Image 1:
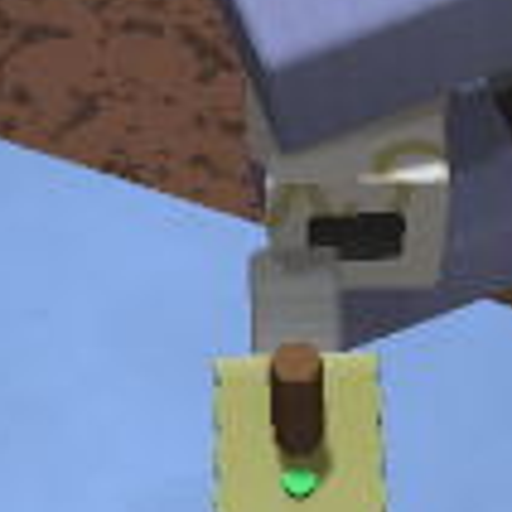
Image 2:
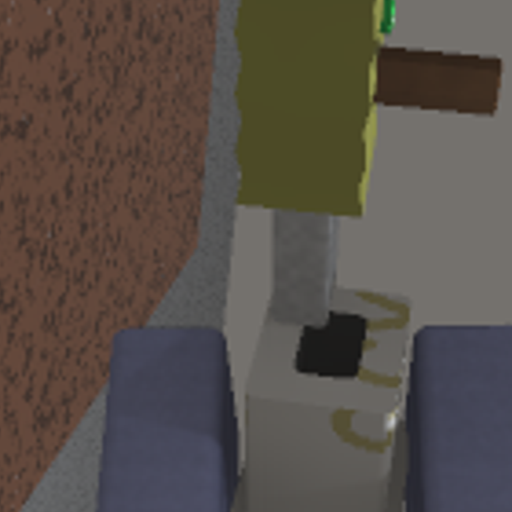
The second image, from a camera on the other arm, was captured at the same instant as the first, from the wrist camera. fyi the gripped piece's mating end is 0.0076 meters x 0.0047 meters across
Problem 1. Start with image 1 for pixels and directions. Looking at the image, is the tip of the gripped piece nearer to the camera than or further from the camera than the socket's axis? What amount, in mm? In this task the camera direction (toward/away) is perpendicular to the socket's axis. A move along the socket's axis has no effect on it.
further, 2.8 mm

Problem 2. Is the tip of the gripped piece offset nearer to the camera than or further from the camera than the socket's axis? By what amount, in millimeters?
further, 2.8 mm

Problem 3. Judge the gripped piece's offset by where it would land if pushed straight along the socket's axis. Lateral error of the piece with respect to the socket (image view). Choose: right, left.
Left

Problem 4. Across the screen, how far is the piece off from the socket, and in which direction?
5.2 mm to the left
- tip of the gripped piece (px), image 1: [294, 267]
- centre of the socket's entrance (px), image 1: [355, 237]
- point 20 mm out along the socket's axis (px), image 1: [367, 435]
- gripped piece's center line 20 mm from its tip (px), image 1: [299, 462]
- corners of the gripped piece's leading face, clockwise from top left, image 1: [249, 248], [339, 245], [339, 286], [251, 289]
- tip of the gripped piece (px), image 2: [304, 298]
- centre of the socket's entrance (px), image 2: [331, 343]
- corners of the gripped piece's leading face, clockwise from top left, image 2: [283, 268], [336, 274], [326, 329], [270, 323]
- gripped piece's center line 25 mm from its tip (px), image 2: [316, 15]
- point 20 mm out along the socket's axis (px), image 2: [344, 125]
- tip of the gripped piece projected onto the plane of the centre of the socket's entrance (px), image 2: [304, 300]
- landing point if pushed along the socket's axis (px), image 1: [294, 265]
